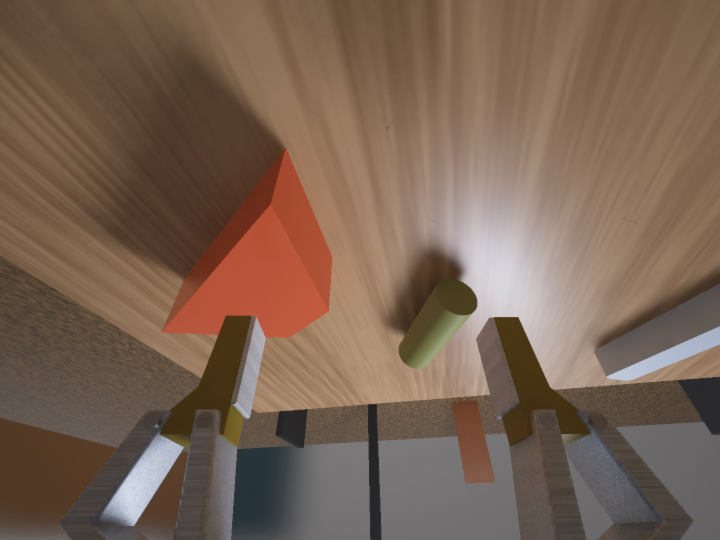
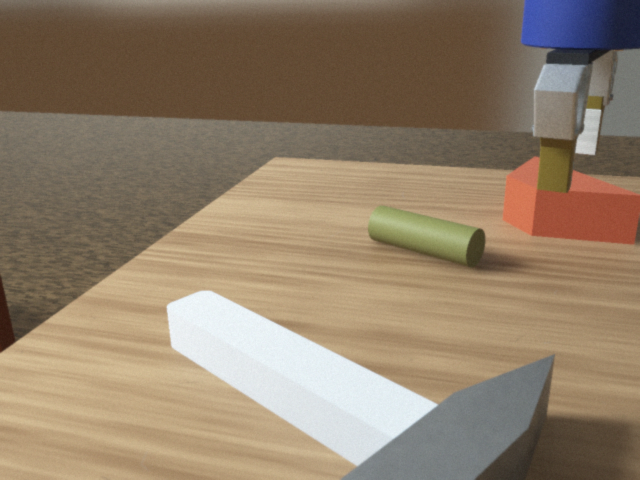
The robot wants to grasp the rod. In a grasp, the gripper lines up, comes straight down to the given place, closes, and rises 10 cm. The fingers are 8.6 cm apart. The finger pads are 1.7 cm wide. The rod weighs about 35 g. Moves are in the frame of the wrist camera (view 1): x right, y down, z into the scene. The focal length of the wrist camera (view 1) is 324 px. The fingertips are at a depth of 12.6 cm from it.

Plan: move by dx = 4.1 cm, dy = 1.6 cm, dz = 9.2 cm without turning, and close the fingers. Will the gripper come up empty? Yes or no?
No
